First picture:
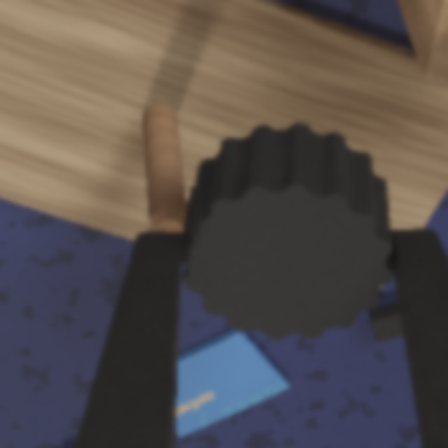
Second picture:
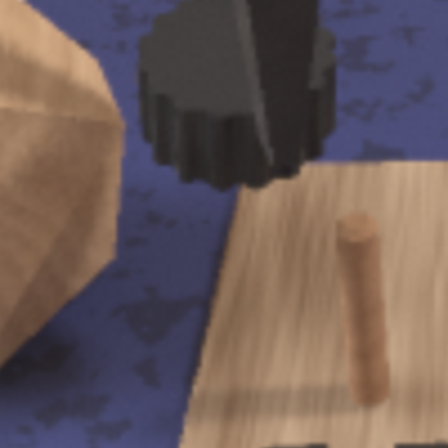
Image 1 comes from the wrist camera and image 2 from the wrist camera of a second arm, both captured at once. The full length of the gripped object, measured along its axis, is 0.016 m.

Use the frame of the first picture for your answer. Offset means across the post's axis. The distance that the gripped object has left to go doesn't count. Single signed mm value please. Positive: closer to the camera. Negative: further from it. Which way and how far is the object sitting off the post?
10.6
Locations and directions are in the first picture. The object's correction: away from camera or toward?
Away from the camera.
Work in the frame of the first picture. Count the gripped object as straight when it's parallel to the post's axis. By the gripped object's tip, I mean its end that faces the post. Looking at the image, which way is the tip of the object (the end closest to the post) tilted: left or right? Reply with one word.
right
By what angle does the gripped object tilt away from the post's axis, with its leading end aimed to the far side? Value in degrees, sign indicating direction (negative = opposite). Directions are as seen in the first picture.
-1
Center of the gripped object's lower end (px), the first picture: (289, 203)
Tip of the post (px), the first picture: (169, 229)
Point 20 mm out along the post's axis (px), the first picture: (177, 306)
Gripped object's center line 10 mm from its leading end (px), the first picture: (287, 243)
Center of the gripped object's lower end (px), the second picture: (238, 121)
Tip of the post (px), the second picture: (356, 220)
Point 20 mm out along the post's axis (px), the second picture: (347, 116)
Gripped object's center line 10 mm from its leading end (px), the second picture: (237, 75)
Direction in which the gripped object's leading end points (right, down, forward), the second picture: [-0.05, 0.82, 0.57]
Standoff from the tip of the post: 0.0113 m
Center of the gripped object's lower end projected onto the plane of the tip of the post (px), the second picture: (245, 176)
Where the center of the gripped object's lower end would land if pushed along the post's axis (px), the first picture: (279, 163)
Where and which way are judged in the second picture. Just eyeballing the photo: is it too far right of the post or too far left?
It's too far left.
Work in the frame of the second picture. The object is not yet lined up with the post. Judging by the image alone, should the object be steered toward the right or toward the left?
Toward the right
